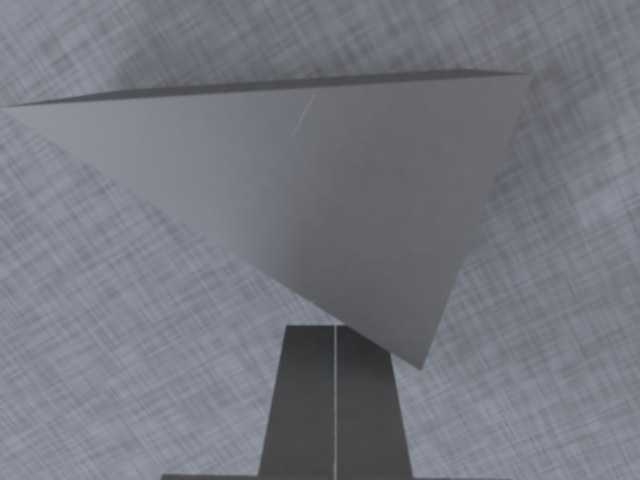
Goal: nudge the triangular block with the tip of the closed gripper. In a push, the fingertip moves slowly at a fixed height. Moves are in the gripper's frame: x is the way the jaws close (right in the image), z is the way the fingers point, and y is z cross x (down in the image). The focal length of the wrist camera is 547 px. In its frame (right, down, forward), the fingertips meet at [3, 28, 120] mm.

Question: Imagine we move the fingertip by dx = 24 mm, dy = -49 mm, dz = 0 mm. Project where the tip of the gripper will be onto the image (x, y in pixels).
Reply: [463, 142]

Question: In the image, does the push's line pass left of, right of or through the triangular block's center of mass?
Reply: Right of it

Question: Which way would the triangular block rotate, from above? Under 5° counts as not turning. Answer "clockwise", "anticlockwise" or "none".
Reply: anticlockwise

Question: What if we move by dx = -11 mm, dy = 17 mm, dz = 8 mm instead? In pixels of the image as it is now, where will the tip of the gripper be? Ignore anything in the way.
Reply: [289, 408]

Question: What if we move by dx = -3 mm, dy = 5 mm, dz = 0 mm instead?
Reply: [320, 386]

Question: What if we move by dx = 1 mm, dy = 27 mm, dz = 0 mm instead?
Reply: [337, 467]

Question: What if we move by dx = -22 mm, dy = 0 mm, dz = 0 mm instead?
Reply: [235, 366]
